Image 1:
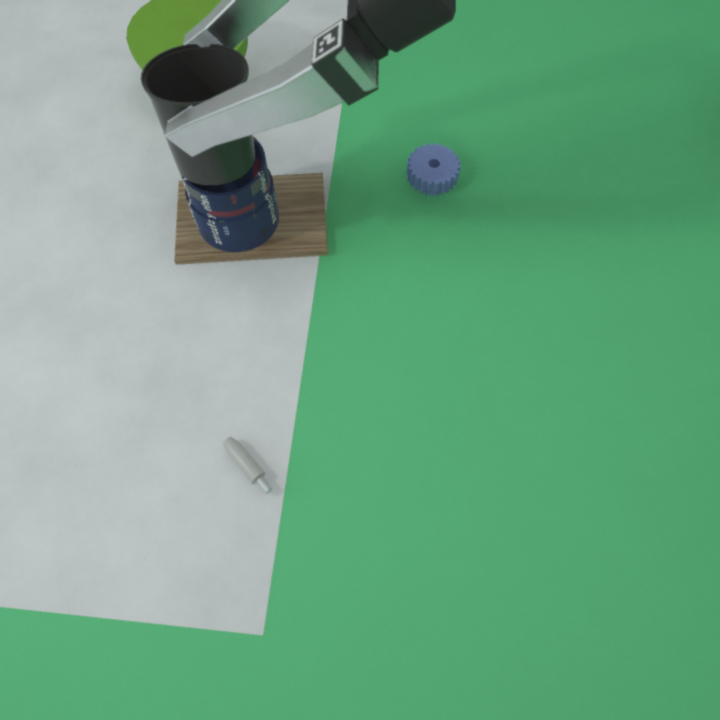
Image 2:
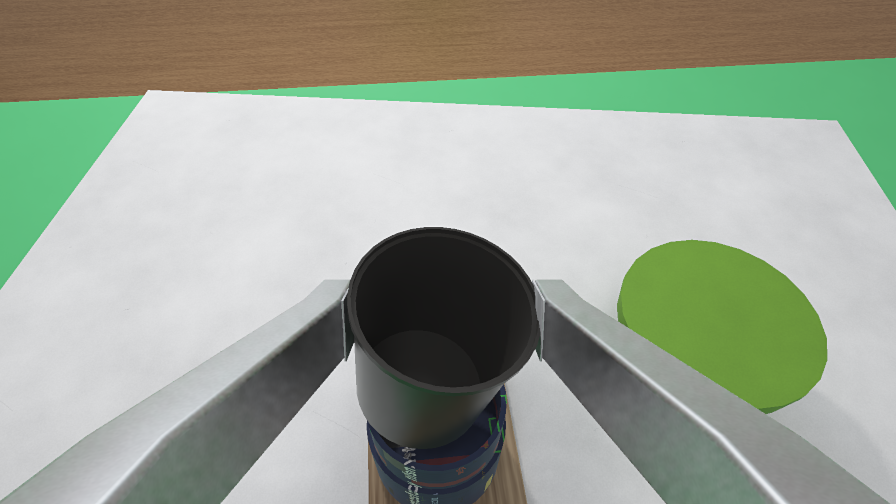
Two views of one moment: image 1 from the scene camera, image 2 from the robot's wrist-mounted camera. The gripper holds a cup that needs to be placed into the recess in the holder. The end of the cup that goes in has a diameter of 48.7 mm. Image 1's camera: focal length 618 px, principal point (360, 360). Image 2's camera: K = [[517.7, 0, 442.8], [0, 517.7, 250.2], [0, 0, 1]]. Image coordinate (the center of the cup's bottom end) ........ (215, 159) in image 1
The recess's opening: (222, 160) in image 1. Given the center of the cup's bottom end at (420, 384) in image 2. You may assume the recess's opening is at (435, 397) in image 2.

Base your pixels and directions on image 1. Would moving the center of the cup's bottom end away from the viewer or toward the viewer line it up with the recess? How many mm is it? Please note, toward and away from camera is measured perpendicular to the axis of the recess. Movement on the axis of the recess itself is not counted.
away, 4.9 mm
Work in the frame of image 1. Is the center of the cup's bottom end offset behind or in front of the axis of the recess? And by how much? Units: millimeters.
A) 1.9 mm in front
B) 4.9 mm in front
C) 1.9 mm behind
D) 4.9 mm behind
B
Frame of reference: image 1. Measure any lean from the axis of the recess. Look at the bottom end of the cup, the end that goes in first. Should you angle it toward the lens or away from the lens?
away
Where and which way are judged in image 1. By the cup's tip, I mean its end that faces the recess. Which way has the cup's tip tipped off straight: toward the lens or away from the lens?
Toward the lens, by 10°.
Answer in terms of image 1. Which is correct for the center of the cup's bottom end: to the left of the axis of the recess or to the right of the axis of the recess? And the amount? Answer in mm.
left, 3.4 mm
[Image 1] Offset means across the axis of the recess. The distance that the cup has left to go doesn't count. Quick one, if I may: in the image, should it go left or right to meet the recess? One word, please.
right
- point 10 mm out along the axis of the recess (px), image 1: (219, 149)
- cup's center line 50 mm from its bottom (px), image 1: (198, 85)
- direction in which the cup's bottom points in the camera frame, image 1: [0.01, 0.56, 0.83]
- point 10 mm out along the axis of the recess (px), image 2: (435, 386)
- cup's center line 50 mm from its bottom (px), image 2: (442, 314)
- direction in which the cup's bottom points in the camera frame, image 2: [-0.17, 0.63, 0.76]
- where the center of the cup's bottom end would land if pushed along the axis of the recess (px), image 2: (421, 393)
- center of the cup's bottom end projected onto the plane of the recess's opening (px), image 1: (218, 167)
